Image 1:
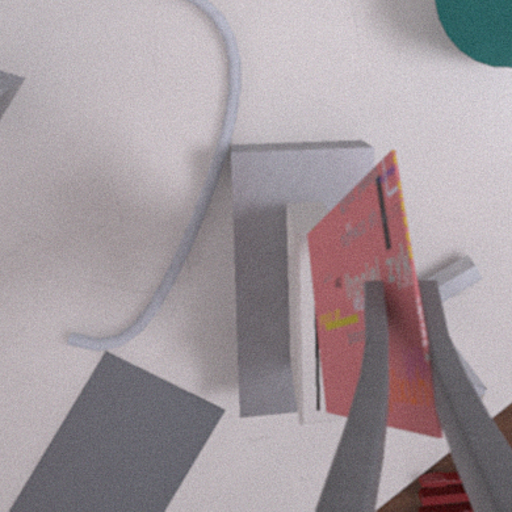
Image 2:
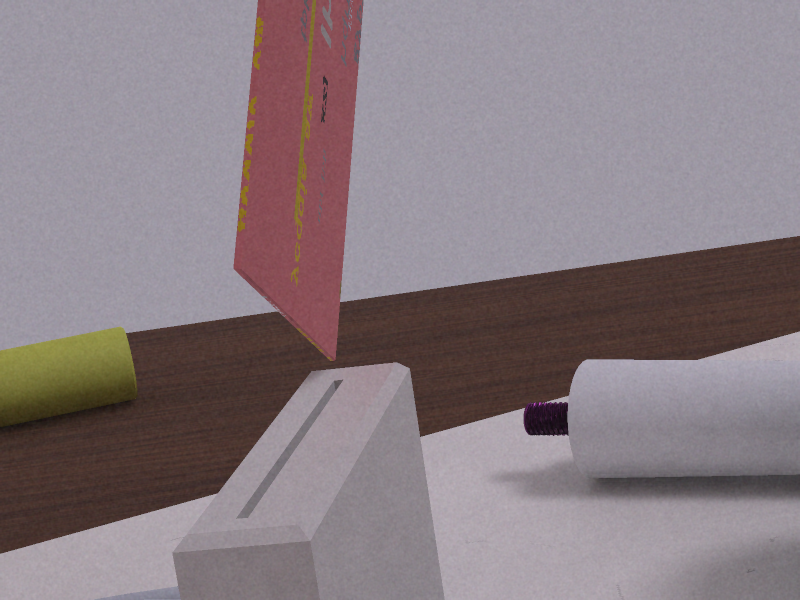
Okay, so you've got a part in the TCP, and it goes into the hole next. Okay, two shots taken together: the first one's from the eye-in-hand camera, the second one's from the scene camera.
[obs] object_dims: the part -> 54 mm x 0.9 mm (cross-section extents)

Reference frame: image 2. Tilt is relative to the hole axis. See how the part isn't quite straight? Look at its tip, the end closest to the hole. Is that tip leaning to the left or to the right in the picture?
Left
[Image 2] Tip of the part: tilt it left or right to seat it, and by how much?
Right by 14°
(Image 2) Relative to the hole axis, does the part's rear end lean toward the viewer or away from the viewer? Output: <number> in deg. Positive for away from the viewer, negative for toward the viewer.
24
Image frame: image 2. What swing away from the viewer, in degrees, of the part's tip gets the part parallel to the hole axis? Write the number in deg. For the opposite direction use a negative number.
24
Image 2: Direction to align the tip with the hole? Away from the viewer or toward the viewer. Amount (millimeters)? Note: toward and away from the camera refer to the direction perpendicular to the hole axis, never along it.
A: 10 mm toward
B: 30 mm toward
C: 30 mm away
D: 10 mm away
A
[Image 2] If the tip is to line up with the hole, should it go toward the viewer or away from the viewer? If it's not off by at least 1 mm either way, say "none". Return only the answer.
toward
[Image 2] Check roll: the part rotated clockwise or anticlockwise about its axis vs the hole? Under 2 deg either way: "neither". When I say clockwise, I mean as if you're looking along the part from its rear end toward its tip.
neither
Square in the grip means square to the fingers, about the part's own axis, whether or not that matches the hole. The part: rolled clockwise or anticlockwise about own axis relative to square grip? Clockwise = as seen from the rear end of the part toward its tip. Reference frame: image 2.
anticlockwise
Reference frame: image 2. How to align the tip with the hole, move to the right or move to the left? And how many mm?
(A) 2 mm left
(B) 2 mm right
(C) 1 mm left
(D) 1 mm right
A
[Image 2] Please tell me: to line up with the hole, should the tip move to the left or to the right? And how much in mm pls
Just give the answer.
2 mm left
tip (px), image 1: (317, 318)
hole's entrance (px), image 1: (316, 333)
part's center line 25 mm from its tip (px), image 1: (336, 311)
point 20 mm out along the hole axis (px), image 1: (323, 361)
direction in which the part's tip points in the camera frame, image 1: [-0.25, 0.37, 0.89]
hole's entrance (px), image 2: (296, 441)
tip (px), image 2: (290, 320)
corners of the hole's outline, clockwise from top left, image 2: (332, 382), (342, 381), (250, 514), (237, 515)
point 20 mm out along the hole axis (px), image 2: (269, 281)
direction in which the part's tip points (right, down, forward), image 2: [-0.07, 0.97, -0.22]
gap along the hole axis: 13 mm
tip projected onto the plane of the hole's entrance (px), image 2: (305, 416)
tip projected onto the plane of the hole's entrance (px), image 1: (313, 304)
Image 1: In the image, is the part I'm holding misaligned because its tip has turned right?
No
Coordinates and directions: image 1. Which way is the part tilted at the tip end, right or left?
Left
